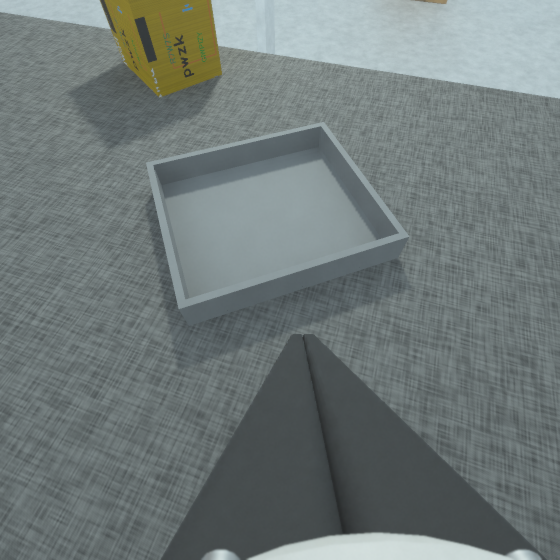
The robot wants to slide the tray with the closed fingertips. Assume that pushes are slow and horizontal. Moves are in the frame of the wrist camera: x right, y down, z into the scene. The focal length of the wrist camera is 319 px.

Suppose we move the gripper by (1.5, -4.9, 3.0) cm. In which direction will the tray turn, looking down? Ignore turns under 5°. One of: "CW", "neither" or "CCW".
CCW

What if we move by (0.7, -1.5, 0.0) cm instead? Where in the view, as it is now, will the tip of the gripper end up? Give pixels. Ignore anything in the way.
(316, 307)

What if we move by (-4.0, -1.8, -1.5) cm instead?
(213, 303)
